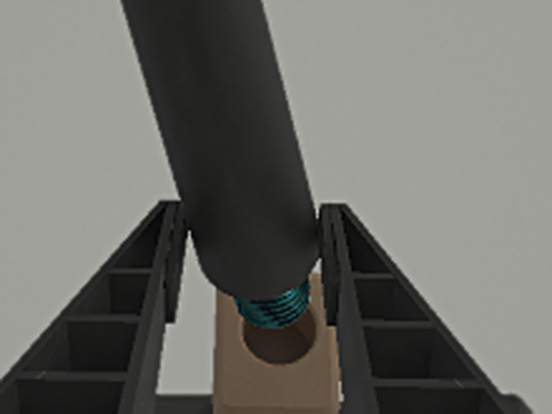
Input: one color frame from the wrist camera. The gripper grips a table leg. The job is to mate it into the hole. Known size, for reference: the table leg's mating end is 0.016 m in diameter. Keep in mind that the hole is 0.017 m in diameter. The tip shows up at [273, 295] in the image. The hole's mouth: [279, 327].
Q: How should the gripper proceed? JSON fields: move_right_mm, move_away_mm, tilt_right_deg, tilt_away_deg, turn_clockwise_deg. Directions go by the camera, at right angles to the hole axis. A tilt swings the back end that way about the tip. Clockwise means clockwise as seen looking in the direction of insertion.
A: {"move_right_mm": 1.9, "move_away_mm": 1.0, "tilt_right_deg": 10, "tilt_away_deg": -7, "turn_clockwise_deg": 0}
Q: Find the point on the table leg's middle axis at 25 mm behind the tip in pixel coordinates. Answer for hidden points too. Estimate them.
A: [255, 233]
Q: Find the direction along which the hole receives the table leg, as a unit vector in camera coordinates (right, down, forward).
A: [-0.01, 0.43, 0.90]
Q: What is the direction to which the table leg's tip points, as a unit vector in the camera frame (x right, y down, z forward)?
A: [0.14, 0.55, 0.83]
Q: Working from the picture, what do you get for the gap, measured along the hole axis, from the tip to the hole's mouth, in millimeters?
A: 23.3
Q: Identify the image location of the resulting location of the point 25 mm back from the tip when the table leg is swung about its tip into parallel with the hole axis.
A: [276, 249]
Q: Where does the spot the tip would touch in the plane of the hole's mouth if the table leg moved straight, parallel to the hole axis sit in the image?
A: [270, 331]
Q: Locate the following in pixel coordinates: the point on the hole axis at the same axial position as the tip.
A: [282, 292]
